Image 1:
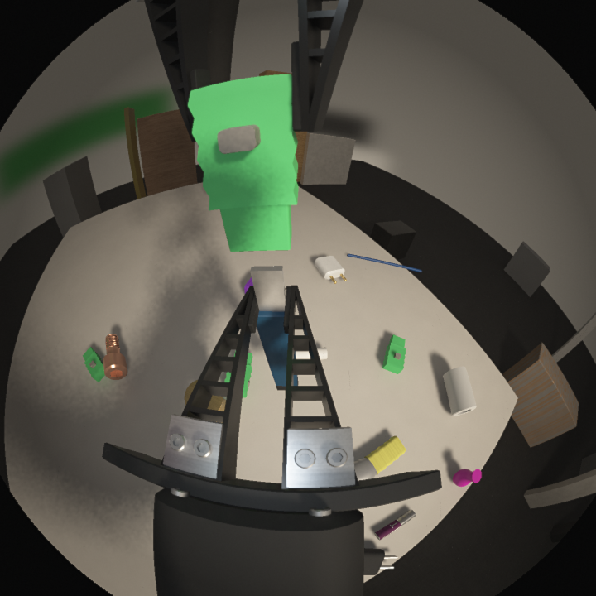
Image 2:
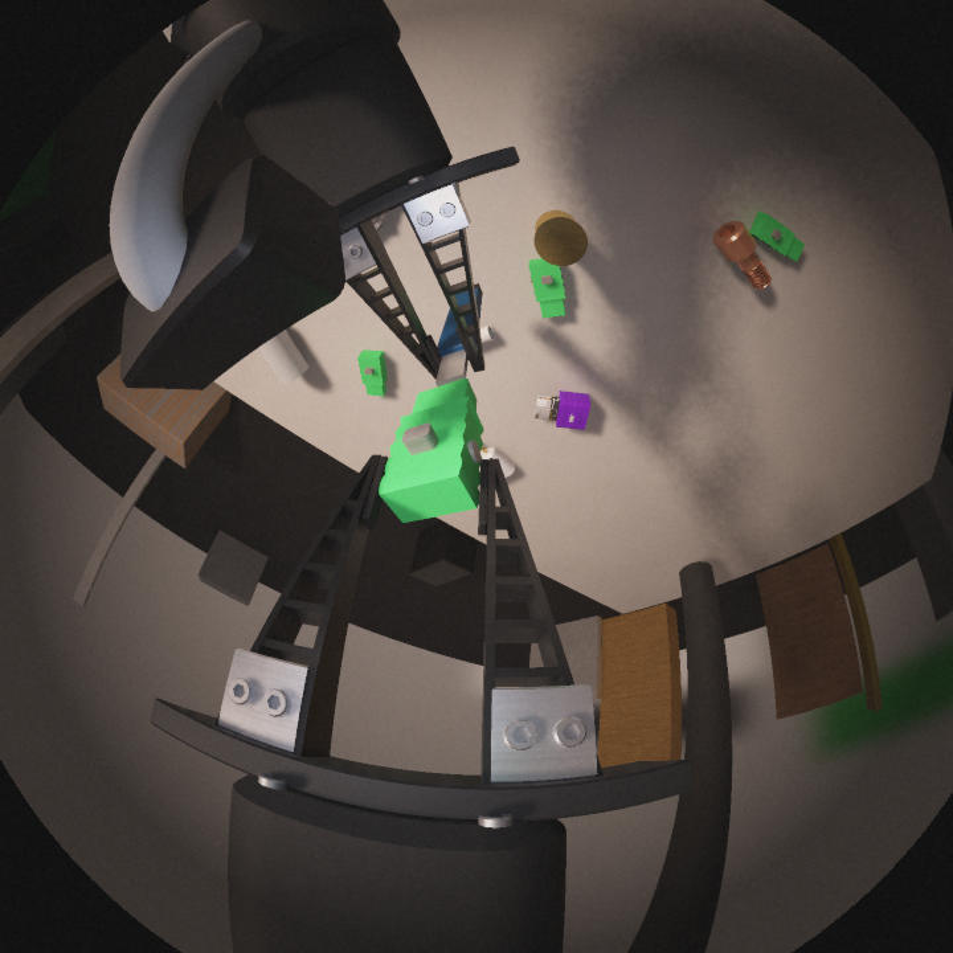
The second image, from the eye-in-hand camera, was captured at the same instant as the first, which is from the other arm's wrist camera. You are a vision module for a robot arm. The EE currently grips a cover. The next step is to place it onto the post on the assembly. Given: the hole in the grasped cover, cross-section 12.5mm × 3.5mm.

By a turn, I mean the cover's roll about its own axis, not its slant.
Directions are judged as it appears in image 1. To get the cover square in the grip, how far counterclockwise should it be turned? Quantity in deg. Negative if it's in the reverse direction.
-21
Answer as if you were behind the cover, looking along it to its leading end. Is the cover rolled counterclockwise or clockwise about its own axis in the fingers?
Counterclockwise
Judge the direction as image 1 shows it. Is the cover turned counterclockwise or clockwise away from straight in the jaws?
Counterclockwise
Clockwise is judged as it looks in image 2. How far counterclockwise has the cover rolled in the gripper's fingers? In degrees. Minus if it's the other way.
21
